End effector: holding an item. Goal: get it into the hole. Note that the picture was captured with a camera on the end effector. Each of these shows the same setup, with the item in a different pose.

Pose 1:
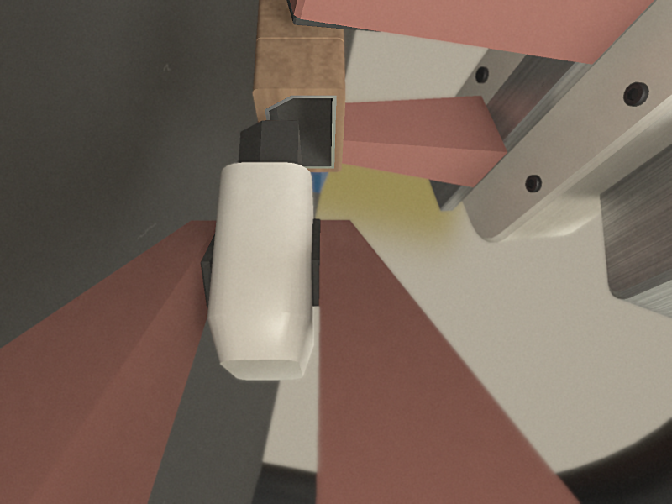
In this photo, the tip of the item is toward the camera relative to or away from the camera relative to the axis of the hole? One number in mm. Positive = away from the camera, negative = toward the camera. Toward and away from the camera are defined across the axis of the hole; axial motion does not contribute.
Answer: 3
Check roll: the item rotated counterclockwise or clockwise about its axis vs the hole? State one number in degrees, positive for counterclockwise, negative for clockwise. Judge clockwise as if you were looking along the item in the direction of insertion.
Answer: 0.0
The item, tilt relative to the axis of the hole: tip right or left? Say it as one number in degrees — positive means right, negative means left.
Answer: 0.0

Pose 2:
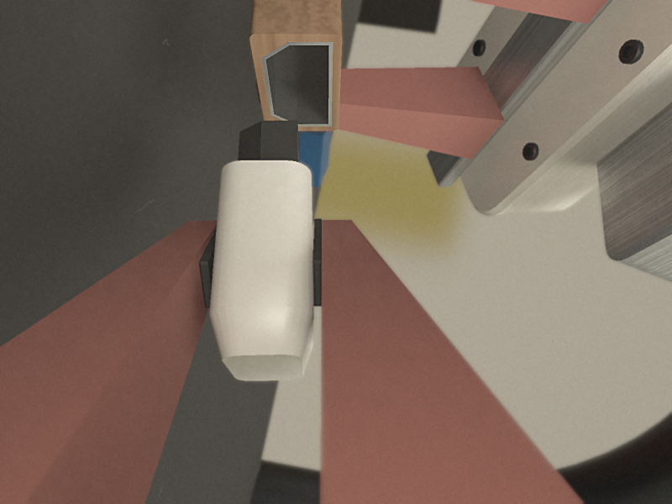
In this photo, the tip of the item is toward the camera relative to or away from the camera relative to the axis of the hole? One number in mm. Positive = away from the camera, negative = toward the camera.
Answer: 7
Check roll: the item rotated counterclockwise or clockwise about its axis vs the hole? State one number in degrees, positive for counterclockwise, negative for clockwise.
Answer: -1.9
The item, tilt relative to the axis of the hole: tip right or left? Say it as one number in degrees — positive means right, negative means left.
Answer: -0.9

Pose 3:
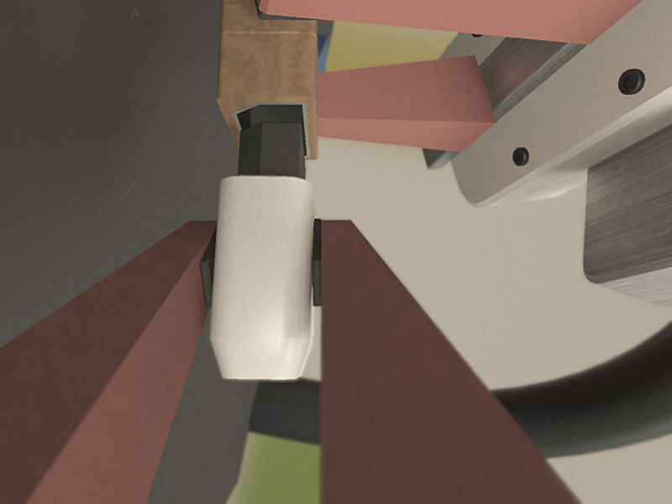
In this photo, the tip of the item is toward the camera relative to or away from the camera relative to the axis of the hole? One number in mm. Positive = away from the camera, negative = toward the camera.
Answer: 2
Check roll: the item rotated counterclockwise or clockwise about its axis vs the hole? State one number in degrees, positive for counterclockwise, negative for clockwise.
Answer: 0.3
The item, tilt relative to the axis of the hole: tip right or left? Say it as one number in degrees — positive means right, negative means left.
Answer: 1.4
